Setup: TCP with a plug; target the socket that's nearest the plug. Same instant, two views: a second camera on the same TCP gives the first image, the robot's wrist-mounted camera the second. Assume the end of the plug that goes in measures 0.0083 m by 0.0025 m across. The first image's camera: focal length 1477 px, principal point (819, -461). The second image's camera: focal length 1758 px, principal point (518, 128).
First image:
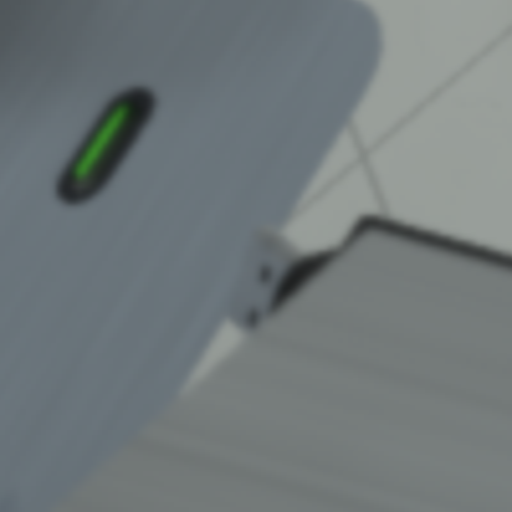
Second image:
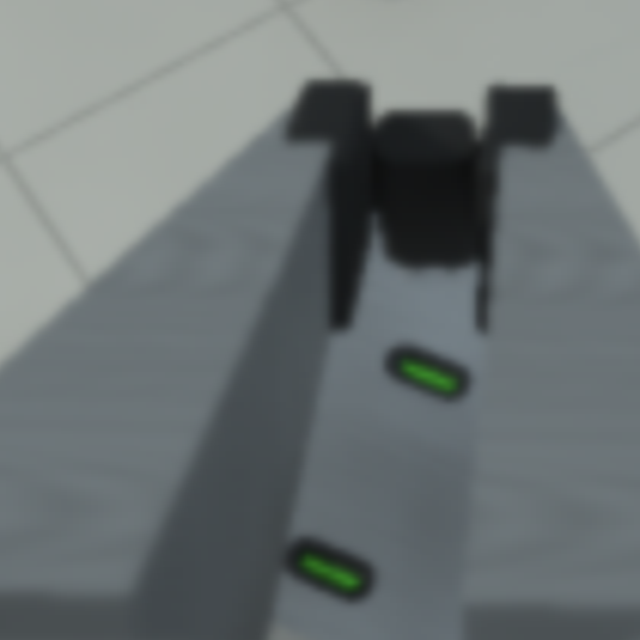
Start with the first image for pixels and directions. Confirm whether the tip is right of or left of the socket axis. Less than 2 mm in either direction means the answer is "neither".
neither
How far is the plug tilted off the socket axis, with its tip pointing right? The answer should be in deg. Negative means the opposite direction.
-2
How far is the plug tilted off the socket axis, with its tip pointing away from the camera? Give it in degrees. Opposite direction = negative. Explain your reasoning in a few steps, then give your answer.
If it were straight, the plug would be seen about 50° from end-on
It's seen about 49° from end-on
Its rear end leans 50 - 49 = 1° towards the camera, so its tip points away from the camera
Answer: 1
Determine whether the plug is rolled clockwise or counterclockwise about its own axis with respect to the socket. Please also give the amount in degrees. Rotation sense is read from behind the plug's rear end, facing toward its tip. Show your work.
Across its tip, its midline runs from (236, 318) to (263, 223)
Matched to the socket, that would run from (220, 320) to (277, 223)
So it's rolled about 22° counterclockwise
Answer: Counterclockwise, 22°
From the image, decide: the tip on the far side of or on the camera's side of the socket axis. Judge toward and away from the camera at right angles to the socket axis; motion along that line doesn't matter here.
Far side
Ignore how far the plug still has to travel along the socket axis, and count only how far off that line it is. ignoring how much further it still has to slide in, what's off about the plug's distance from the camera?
it's too far
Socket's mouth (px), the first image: (106, 144)
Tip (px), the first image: (249, 271)
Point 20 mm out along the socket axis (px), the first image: (225, 267)
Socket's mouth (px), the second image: (427, 372)
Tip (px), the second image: (437, 274)
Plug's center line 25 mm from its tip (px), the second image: (426, 151)
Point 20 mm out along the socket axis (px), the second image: (425, 295)
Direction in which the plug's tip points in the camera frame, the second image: [0.00, 0.55, 0.83]
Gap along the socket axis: 19.8 mm
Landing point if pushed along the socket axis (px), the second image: (438, 351)
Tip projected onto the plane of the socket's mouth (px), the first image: (132, 152)
